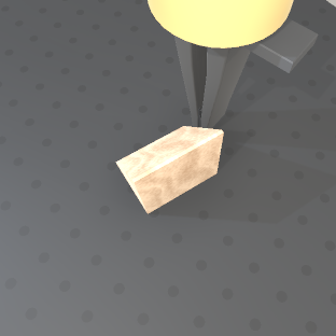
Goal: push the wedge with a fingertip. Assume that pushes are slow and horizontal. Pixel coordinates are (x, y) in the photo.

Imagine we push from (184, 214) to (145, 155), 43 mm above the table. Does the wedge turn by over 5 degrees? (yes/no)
yes
